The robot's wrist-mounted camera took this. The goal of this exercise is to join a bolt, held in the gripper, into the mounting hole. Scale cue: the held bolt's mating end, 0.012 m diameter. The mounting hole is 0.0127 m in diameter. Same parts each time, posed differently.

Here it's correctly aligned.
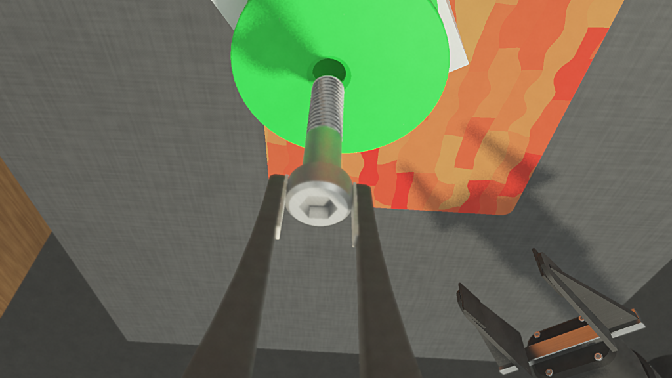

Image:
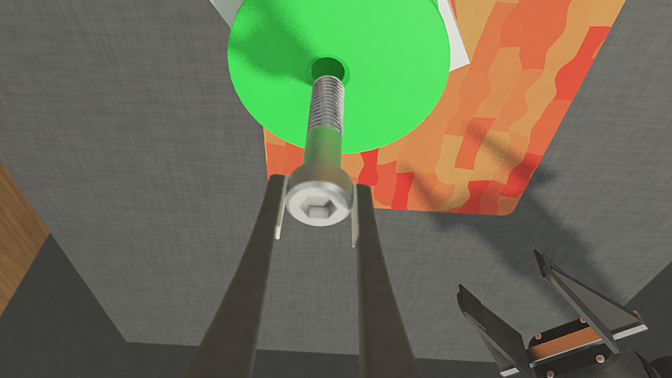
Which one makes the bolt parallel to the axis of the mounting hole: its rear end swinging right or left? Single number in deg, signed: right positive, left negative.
0

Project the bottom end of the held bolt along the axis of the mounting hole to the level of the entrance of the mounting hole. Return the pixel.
(329, 79)

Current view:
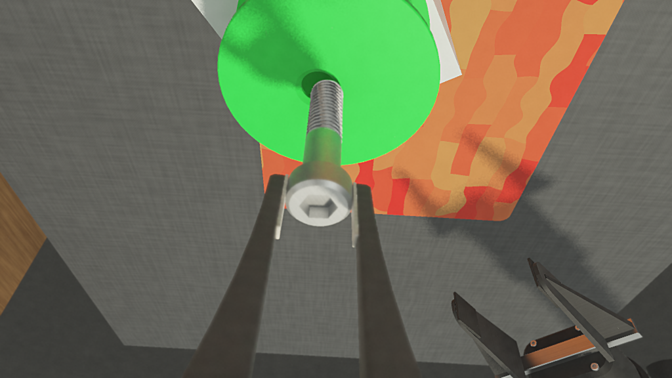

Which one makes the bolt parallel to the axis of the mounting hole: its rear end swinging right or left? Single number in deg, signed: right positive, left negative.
0

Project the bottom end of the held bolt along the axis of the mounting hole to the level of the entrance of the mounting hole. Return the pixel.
(327, 89)

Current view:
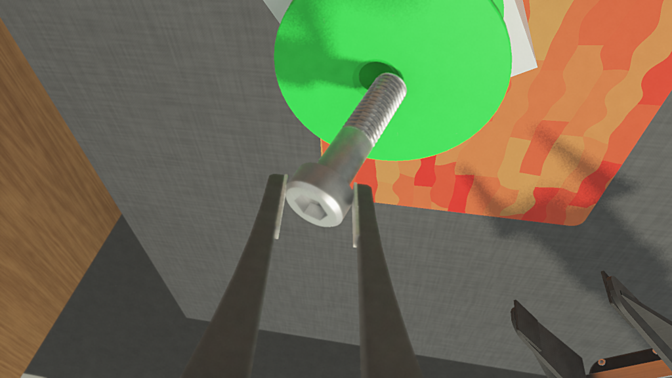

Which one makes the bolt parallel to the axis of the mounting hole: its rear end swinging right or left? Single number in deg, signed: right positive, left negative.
17

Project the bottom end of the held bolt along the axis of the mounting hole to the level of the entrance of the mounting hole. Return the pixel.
(392, 82)
